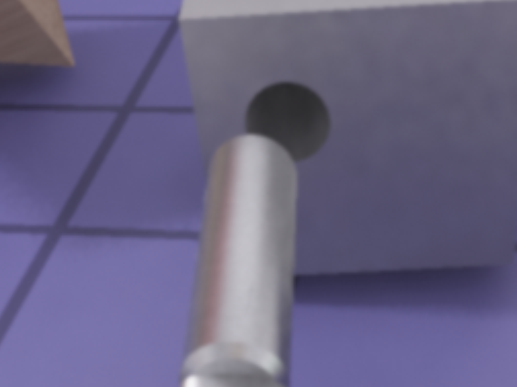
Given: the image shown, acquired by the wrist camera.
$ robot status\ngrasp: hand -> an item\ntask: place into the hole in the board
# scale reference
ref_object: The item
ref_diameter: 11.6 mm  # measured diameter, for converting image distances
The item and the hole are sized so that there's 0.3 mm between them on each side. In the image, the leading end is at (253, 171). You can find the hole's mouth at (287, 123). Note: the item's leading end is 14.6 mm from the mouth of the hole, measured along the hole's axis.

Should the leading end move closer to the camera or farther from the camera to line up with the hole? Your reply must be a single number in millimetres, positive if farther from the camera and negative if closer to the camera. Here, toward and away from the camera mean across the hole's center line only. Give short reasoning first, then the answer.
Leading end at (253, 171), hole at (287, 123)
Gap along the axis ≈ 14.6 mm
Pushed straight in, it lands at (257, 117)
Its miss has a component of 3.0 px closer to the camera
Scale that way ≈ 6.58 px/mm
Offset = 3.0 / 6.58 = 0.5 mm
=> 0.5
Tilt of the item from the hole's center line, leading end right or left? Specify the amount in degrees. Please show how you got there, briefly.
Leading end at (253, 171)
30 mm back along its center line: (240, 313)
If it were straight, that would be at (240, 313)
The difference has a component of 0.0 px left
At about 8.93 px/mm, that's 0.0 / 8.93 = 0.0 mm
Its rear end leans asin(0.0 / 30) = 0° that way
=> 0 degrees
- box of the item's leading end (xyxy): [218, 139, 287, 202]
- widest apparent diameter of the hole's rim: 85 px
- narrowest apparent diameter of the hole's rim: 80 px
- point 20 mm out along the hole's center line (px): (284, 199)
